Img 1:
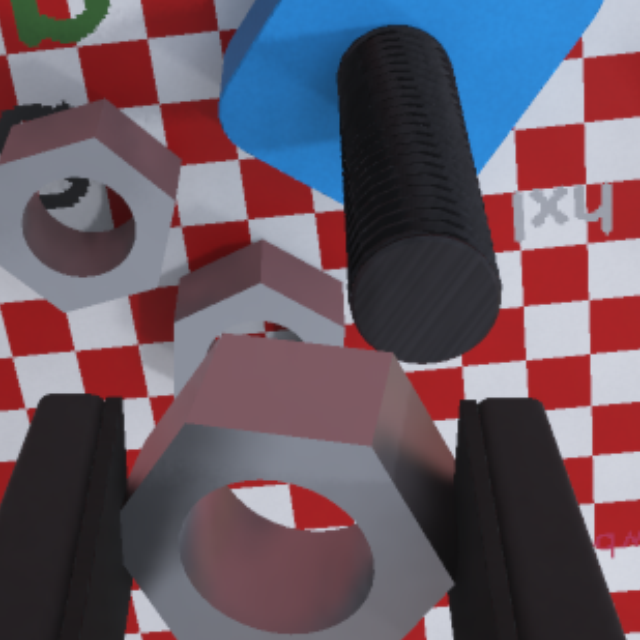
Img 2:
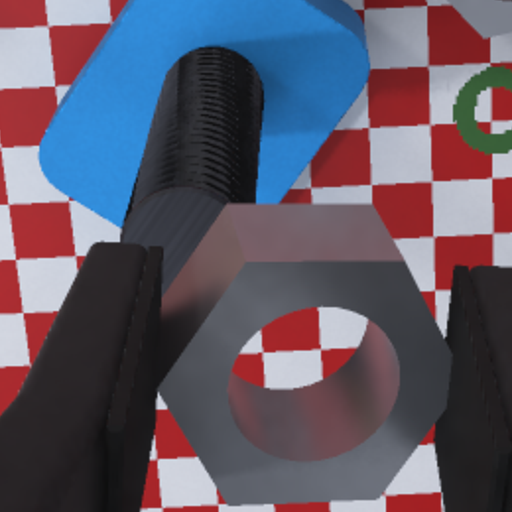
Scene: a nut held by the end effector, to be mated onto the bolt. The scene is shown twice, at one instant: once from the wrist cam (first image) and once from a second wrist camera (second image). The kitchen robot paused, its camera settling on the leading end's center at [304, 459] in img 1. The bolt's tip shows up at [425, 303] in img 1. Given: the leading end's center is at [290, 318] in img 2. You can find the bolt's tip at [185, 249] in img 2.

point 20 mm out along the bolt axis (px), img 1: [441, 420]
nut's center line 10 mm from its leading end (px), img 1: [283, 531]
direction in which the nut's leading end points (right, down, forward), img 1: [0.18, -0.50, 0.84]
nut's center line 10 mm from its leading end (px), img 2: [307, 366]
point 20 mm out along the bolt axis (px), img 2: [170, 329]
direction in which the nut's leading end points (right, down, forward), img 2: [-0.20, -0.33, 0.92]
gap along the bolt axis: 21.9 mm
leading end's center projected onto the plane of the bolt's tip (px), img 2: [291, 231]
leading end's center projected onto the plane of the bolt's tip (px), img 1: [304, 328]
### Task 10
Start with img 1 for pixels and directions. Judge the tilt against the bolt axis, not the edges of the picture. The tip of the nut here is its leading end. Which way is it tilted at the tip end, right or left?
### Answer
right
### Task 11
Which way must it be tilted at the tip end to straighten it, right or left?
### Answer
left
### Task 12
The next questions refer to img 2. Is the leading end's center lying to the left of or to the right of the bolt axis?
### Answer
right
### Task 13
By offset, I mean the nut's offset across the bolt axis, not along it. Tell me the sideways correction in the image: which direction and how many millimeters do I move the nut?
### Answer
Left, 12.2 mm
